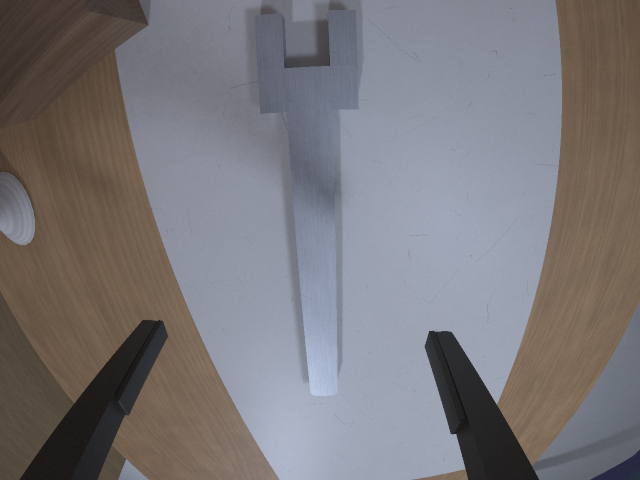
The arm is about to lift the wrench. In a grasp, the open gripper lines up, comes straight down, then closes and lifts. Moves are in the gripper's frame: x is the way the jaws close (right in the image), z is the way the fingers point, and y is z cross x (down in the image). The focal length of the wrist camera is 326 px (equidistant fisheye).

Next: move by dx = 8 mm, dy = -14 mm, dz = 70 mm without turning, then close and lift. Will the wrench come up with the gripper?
Yes.
